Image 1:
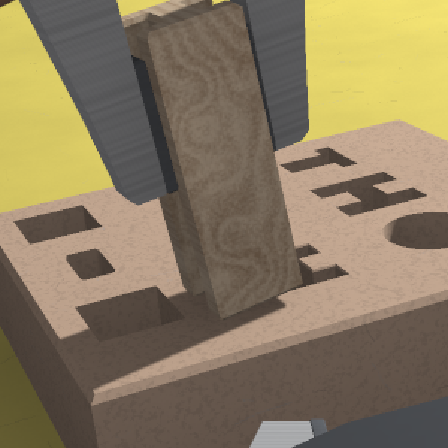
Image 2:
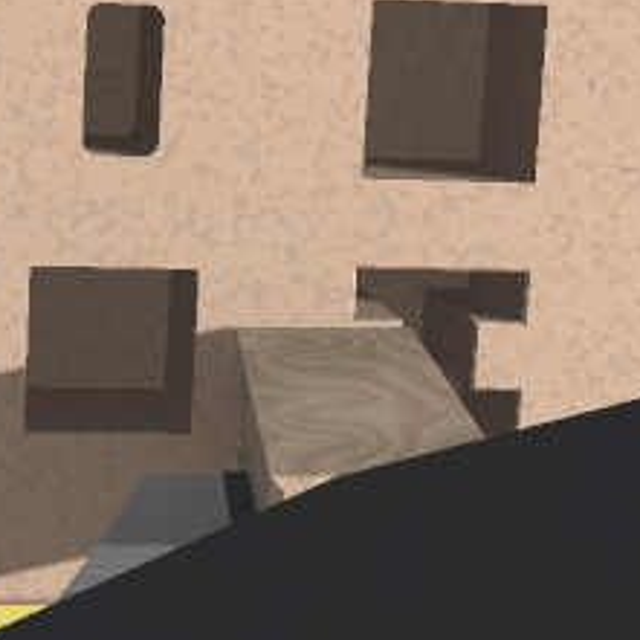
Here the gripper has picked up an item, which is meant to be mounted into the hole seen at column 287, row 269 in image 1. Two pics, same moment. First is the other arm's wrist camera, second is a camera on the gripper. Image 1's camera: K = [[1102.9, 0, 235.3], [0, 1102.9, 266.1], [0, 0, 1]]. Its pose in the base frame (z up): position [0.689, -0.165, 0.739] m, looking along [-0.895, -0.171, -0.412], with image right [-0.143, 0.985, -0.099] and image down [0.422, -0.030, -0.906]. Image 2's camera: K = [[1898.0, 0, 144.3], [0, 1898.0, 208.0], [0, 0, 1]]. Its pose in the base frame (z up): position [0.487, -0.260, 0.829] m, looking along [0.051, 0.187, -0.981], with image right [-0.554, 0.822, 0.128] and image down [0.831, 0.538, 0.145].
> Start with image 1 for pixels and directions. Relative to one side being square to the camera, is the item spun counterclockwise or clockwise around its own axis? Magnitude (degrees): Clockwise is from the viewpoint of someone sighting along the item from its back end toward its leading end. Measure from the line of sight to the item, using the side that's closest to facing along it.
counterclockwise, 20°
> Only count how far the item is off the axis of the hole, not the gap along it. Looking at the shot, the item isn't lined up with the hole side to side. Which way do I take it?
Right
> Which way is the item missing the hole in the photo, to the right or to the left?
It's missing it to the left.
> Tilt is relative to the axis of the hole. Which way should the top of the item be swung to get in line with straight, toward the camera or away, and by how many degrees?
Away from the camera, 3°
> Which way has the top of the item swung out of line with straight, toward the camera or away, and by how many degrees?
Toward the camera, 3°
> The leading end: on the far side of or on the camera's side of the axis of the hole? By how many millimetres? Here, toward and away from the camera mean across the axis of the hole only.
camera's side, 9 mm
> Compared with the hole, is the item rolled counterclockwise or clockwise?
counterclockwise
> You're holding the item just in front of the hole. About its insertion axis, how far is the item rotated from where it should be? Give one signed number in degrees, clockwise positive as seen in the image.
-3°
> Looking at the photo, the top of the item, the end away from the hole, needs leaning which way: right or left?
right
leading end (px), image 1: (242, 289)
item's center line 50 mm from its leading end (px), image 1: (179, 34)
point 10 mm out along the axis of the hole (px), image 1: (283, 222)
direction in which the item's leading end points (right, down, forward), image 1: [0.22, 0.87, 0.45]
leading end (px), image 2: (321, 410)
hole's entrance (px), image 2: (437, 356)
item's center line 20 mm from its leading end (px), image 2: (341, 465)
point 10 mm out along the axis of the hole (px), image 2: (466, 379)
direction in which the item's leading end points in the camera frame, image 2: [0.00, -0.14, 0.99]
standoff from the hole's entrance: 1 mm
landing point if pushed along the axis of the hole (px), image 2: (318, 407)
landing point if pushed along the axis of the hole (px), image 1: (243, 294)
